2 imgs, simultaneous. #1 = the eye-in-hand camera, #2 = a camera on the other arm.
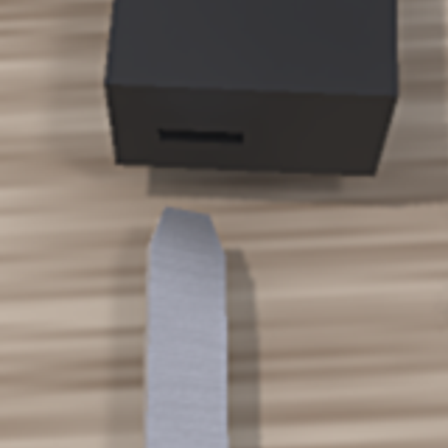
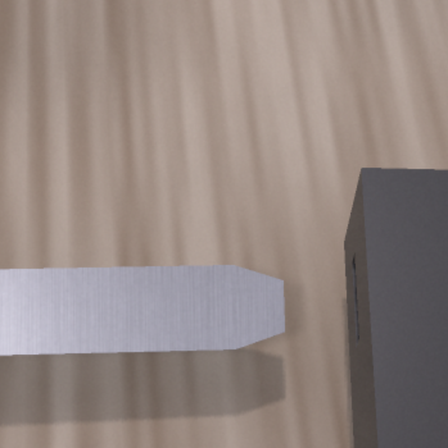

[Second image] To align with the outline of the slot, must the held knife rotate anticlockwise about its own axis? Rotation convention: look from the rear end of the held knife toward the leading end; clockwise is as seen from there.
yes
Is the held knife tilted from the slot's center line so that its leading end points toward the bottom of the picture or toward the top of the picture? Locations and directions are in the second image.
up
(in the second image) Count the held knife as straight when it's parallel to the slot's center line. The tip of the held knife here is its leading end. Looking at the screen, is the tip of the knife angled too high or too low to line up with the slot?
Too high
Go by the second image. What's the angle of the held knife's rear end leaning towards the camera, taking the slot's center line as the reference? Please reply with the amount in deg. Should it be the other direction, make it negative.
3
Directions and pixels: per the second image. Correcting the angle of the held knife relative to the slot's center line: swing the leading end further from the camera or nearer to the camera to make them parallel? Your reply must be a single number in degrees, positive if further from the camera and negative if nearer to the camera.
-3
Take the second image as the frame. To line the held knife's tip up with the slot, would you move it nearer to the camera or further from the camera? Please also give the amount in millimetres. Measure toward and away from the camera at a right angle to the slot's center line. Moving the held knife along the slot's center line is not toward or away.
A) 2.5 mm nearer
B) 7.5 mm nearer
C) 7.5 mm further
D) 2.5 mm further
B
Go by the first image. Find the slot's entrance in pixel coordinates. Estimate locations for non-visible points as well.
(201, 136)
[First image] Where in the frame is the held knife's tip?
(186, 212)
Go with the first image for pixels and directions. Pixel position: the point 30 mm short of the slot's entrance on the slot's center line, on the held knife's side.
(190, 297)
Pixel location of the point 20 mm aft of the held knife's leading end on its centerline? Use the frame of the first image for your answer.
(185, 317)
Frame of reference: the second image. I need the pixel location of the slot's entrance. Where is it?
(355, 299)
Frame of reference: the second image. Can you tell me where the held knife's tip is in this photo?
(283, 306)
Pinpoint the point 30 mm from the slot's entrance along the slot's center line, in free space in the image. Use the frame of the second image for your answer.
(160, 295)
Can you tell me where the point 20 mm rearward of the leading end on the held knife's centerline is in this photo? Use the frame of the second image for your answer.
(158, 308)
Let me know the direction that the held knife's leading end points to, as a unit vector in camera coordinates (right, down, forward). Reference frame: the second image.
[1.00, -0.01, 0.07]
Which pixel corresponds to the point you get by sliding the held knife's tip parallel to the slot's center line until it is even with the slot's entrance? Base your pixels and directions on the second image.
(349, 307)
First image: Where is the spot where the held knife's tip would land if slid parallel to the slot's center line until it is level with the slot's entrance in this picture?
(190, 159)
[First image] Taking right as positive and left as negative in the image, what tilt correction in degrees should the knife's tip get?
3°
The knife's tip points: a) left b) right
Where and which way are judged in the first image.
a
